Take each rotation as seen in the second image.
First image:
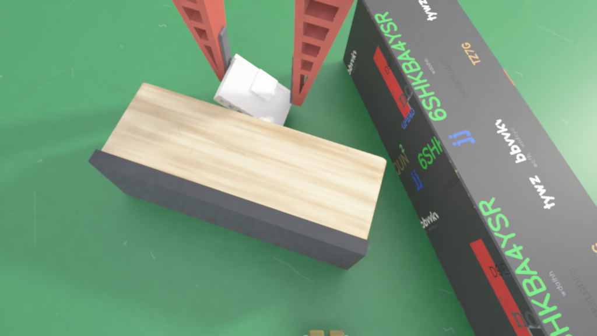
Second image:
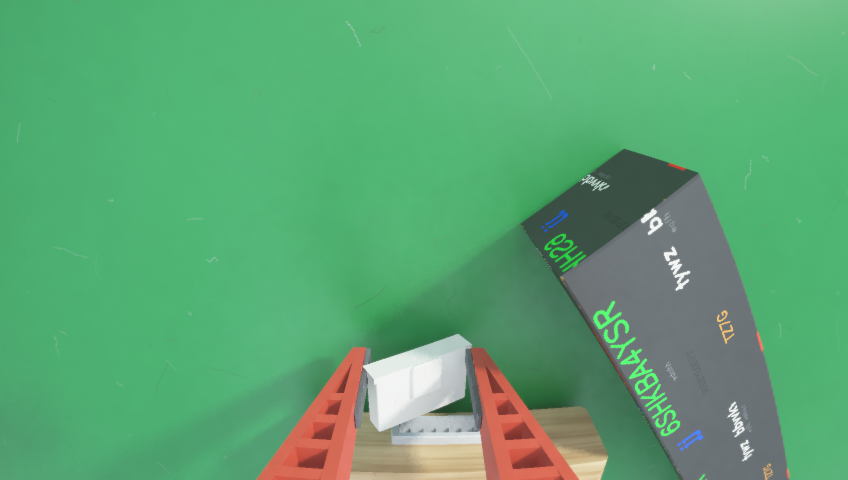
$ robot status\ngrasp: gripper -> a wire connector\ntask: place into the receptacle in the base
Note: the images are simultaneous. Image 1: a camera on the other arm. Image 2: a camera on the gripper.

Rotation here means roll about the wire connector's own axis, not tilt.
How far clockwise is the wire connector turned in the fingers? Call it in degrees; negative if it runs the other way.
-32
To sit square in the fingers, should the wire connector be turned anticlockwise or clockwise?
clockwise
